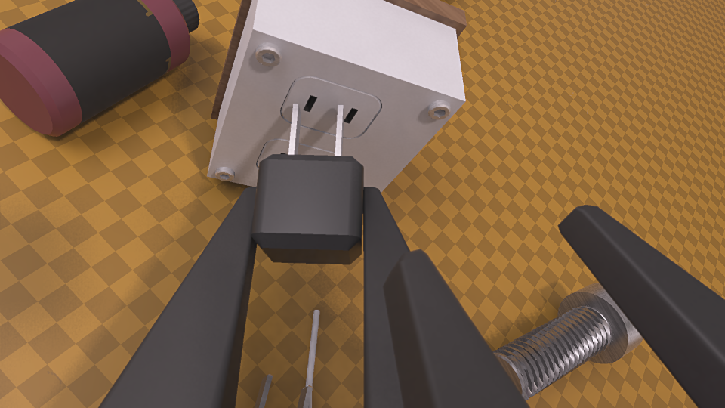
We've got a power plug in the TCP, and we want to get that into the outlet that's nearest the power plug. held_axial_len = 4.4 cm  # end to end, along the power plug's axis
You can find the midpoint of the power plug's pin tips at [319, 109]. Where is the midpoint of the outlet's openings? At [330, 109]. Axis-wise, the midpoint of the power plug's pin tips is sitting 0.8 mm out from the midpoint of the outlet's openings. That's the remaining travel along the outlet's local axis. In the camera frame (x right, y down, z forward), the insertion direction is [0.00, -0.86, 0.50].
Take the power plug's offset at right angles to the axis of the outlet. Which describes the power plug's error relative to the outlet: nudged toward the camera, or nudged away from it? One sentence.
It's nudged toward the camera.
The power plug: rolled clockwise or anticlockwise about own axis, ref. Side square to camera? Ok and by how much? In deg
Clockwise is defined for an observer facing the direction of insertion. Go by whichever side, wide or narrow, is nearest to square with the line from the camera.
Anticlockwise, 7 degrees
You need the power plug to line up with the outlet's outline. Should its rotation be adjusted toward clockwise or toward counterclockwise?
It should be adjusted toward clockwise.
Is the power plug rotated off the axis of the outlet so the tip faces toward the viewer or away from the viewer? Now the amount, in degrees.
Toward, 10 degrees
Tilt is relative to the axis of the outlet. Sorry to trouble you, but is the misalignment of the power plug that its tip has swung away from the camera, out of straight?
No
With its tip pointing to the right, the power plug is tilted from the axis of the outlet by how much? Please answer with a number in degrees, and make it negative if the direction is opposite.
+1
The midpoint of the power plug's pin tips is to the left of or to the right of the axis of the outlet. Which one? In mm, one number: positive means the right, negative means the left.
-3.3
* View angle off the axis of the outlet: 49 degrees
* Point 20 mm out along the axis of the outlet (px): [328, 166]
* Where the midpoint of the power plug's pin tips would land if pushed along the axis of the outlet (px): [319, 106]
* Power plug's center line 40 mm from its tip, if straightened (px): [311, 232]
